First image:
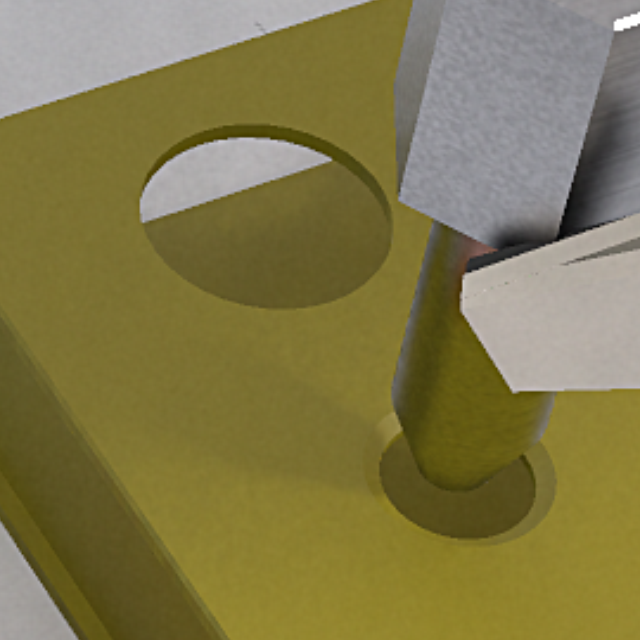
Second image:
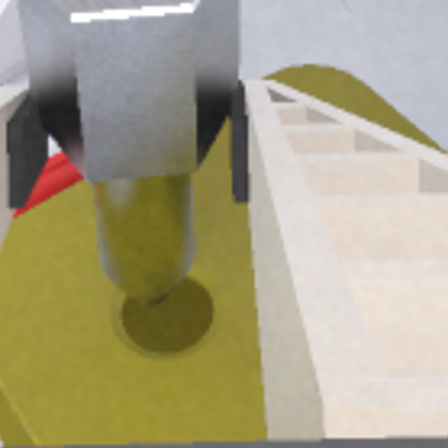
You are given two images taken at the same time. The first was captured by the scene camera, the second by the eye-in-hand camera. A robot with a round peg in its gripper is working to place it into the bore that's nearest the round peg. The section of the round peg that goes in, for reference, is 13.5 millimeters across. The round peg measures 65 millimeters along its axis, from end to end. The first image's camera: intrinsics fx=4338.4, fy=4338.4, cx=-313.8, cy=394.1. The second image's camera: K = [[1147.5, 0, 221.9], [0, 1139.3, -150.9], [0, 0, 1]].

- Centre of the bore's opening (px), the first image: (459, 471)
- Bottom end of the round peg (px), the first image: (453, 463)
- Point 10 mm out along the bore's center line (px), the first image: (479, 396)
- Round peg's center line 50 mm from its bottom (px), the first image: (567, 46)
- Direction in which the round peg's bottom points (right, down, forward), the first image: [-0.04, 0.66, 0.75]
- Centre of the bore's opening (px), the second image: (167, 307)
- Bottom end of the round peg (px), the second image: (149, 286)
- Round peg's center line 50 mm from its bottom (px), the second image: (132, 39)
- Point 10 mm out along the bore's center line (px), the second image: (164, 265)
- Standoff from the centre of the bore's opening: 3.7 mm
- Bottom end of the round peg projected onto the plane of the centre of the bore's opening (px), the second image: (150, 301)
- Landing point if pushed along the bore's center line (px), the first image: (446, 490)

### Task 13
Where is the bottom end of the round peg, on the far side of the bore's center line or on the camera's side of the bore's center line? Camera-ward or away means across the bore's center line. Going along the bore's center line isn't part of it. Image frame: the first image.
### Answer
Camera's side

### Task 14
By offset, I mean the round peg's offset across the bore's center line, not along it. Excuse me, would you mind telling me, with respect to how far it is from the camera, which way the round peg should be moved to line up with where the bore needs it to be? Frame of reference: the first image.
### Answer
Farther from the camera

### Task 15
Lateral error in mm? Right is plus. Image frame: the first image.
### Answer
-0.7 mm

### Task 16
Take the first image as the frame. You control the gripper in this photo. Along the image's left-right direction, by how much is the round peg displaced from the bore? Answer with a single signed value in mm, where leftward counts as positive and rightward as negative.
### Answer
+0.7 mm
